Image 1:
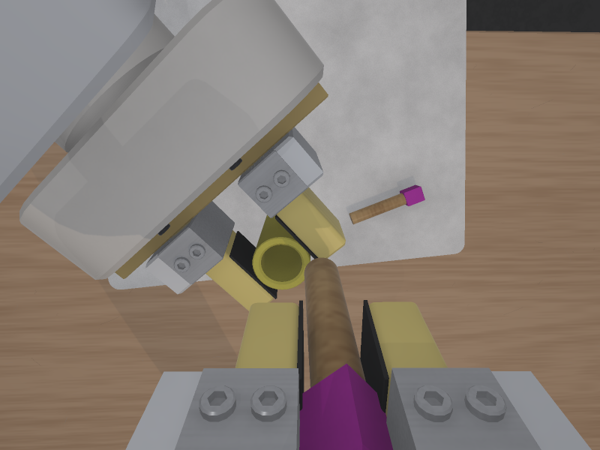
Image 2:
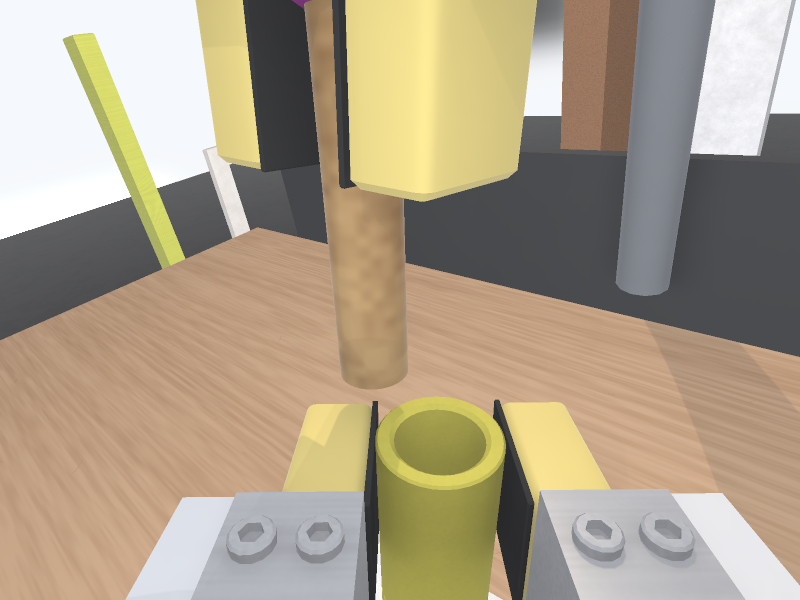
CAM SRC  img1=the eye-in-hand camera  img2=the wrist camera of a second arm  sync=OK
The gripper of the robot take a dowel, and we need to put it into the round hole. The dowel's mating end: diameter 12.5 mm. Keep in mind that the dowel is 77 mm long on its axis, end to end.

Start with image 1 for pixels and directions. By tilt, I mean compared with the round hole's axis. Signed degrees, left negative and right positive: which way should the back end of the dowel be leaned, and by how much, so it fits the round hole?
-2°

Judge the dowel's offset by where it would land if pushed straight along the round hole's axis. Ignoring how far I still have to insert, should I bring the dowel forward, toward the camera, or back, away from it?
I should bring it back.

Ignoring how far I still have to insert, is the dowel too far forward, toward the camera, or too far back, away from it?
It's too far forward.

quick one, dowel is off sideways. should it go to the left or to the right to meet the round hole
to the left

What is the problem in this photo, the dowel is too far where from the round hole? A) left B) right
B

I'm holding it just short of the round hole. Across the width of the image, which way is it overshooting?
To the right.
